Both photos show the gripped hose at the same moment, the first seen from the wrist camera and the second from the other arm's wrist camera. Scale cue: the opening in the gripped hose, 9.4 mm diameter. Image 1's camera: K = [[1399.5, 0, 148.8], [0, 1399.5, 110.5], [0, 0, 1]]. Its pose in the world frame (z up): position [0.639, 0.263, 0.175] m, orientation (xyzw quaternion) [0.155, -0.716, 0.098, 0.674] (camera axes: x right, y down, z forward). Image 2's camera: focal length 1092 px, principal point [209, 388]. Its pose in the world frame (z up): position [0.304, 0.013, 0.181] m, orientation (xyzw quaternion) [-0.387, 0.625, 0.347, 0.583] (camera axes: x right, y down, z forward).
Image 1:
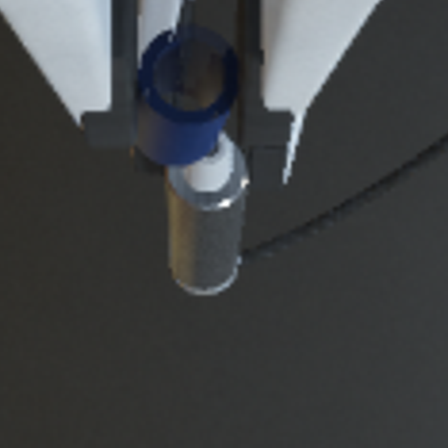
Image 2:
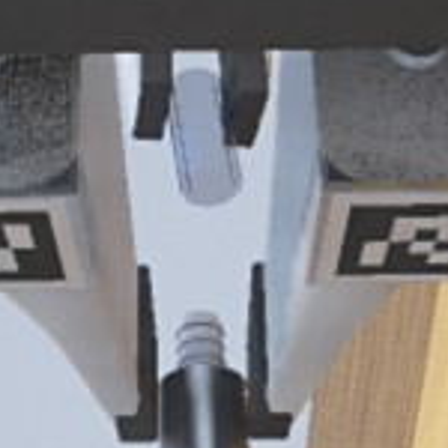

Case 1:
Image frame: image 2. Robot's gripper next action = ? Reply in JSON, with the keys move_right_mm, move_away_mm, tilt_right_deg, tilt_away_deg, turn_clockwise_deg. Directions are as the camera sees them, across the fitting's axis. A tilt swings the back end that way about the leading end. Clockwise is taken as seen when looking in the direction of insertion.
{"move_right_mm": -3.3, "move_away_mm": -10.7, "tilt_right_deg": 6, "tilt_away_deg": -7, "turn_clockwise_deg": 0}
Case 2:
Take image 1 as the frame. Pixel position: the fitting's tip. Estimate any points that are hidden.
[207, 145]
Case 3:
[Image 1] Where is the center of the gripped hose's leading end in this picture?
[175, 123]
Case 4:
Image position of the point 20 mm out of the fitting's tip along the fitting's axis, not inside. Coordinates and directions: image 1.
[208, 105]
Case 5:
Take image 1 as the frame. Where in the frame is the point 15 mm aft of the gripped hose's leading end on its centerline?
[182, 99]
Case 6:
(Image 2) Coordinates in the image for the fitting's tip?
[199, 320]
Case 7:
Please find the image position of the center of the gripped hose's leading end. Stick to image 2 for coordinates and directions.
[211, 185]
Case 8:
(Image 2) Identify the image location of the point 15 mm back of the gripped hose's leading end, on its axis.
[202, 135]
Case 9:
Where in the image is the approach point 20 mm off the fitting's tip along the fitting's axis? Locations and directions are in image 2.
[196, 229]
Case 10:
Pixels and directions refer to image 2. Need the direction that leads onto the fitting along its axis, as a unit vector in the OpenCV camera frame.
[0.04, 0.89, -0.46]
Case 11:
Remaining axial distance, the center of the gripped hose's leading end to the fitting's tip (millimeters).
38.6 mm
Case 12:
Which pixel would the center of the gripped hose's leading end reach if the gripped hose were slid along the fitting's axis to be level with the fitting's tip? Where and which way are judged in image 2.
[218, 348]
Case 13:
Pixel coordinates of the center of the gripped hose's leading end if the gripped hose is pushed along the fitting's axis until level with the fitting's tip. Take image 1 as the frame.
[177, 199]
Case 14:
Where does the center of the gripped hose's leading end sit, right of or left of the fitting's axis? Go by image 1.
Left
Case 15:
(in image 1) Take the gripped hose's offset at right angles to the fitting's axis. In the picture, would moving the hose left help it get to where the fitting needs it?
No
